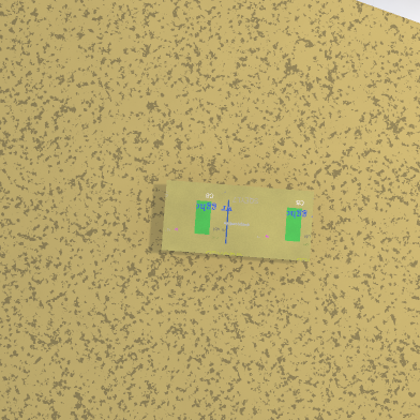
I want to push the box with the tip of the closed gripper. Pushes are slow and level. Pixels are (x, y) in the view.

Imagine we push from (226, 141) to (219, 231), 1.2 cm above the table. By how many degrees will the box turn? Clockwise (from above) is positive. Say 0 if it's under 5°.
-28
